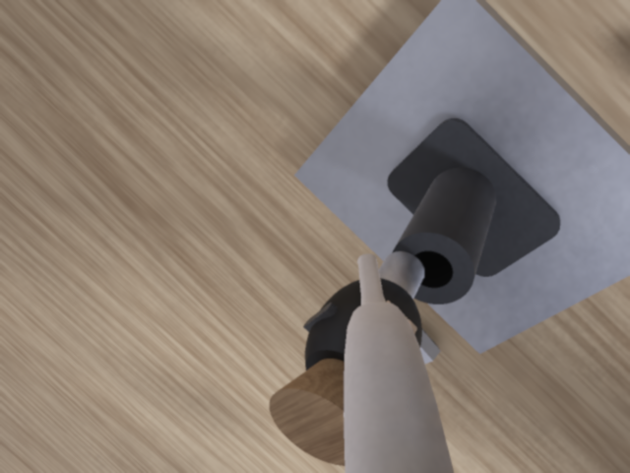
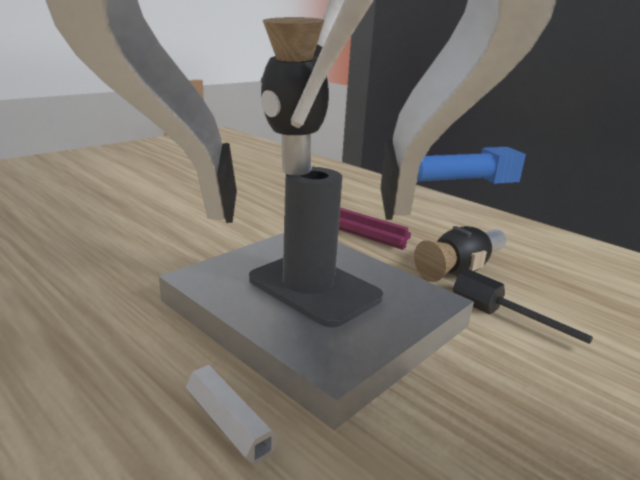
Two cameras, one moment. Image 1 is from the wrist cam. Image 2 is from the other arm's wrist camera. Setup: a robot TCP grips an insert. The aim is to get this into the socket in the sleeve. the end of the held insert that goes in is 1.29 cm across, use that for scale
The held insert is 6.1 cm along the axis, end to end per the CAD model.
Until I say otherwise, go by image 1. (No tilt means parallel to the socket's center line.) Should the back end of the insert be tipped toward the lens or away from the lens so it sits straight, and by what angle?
Toward the lens, 5°
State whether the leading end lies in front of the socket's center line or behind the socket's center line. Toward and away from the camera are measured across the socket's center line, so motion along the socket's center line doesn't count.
behind
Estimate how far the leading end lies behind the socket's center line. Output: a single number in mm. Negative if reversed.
+2.4
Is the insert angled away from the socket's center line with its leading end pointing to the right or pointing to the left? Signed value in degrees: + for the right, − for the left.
+1
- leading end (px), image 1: [404, 268]
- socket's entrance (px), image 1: [430, 269]
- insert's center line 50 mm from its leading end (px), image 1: [337, 389]
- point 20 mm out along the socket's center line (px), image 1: [414, 307]
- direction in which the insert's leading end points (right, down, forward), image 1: [0.45, -0.54, 0.71]
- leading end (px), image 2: [296, 170]
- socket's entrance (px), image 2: [314, 174]
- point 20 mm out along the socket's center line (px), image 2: [316, 129]
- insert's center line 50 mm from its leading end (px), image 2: [294, 51]
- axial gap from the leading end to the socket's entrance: 1.6 mm
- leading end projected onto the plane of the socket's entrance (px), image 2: [296, 173]
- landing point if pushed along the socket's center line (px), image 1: [405, 265]
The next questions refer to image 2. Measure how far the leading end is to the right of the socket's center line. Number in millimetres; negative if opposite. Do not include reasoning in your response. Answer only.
-7.7
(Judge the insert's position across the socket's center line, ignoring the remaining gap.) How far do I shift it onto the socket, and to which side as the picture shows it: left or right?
7.7 mm to the right
